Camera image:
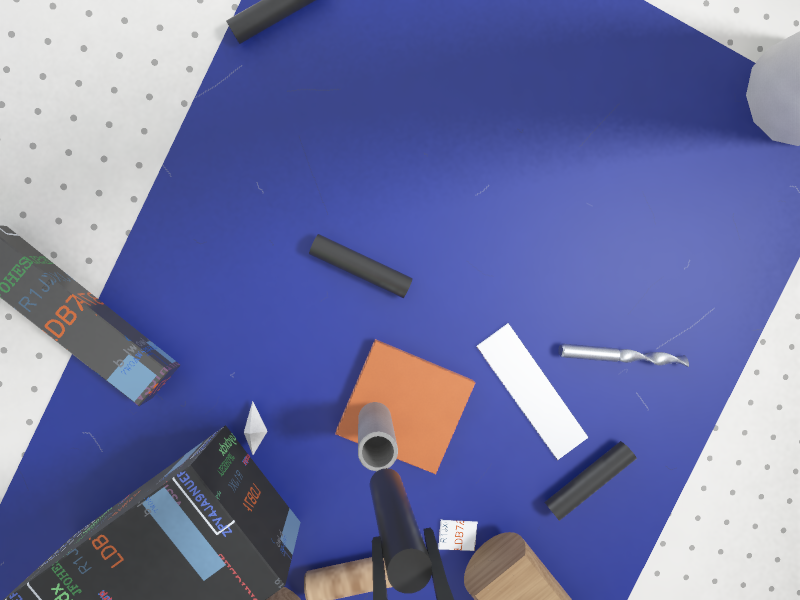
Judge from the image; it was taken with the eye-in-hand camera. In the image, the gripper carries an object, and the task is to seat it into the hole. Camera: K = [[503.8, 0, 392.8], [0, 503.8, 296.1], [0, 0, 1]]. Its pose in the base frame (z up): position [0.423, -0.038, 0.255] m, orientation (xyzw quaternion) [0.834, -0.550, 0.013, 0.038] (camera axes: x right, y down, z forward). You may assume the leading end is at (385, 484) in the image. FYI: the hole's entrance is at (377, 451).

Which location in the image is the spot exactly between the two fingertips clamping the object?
(402, 537)

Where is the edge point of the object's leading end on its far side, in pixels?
(387, 499)

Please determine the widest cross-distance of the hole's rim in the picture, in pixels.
32

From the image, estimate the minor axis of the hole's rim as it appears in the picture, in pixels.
31

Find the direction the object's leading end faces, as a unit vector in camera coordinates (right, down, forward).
[-0.13, -0.04, 0.99]

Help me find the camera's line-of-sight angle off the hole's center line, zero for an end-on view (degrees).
20

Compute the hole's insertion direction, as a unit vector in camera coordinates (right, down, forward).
[-0.06, -0.05, 1.00]

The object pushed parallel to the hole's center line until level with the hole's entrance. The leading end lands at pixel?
(381, 451)

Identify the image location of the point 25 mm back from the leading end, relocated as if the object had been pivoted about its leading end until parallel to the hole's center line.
(389, 520)

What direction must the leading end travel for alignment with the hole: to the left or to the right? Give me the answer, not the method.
left

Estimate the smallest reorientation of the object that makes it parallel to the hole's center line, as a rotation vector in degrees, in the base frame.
[-3, -2, 0]

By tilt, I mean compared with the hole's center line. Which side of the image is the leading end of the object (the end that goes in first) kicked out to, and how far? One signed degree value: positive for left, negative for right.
4°

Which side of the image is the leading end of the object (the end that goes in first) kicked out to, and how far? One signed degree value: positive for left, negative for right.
4°

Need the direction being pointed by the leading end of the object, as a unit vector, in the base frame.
[-0.03, 0.06, -1.00]

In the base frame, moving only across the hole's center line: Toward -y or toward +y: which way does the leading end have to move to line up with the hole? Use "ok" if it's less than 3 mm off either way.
ok
